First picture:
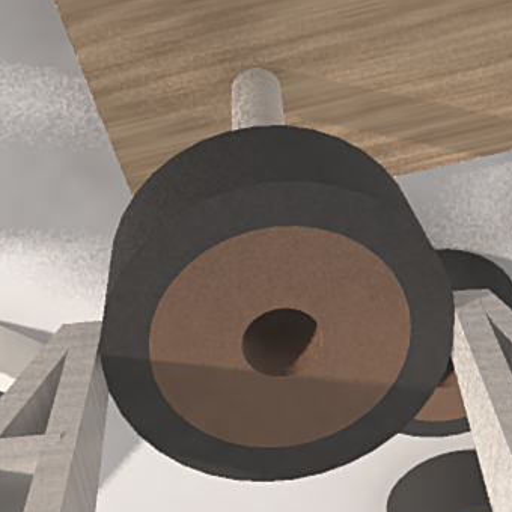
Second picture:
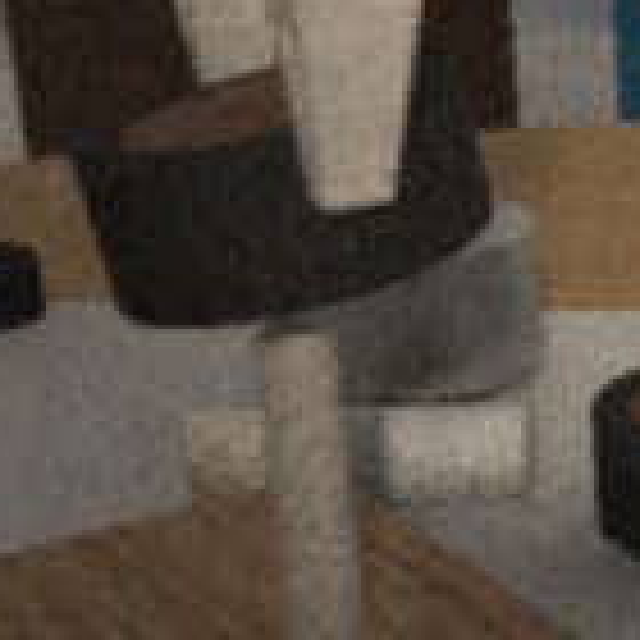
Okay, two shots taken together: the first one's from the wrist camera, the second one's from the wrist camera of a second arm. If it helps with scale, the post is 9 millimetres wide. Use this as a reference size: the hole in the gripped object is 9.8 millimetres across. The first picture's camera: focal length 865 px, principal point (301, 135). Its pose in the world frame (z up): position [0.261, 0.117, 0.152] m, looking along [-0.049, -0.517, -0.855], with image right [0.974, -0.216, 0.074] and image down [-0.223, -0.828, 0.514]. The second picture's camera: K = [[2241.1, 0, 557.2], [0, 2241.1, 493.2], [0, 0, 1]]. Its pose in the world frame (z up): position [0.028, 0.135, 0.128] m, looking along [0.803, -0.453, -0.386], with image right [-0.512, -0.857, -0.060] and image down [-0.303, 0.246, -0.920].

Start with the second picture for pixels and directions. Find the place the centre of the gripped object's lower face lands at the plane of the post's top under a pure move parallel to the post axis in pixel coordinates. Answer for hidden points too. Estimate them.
(313, 322)
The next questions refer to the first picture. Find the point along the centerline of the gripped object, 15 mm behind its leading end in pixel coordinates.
(279, 329)
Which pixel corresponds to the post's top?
(264, 221)
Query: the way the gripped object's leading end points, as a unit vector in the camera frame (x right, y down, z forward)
[-0.13, -0.38, 0.92]
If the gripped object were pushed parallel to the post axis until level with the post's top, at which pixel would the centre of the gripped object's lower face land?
(265, 234)
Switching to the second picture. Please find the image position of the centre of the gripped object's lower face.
(307, 260)
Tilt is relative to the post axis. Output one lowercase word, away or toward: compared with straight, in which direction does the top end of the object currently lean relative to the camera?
away
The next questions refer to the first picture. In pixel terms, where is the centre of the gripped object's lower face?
(267, 266)
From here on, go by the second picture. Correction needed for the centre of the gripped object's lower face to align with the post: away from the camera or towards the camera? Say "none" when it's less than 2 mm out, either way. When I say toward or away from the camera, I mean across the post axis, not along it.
none
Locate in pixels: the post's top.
(292, 326)
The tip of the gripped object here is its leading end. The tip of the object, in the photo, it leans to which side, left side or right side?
right
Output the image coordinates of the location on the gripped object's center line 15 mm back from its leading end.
(270, 127)
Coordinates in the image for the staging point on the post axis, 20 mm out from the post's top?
(272, 147)
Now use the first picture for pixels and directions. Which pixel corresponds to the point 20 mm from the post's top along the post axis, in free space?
(270, 318)
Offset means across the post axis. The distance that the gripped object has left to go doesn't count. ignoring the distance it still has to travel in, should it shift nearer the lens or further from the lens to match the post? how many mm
nearer the lens, 2 mm
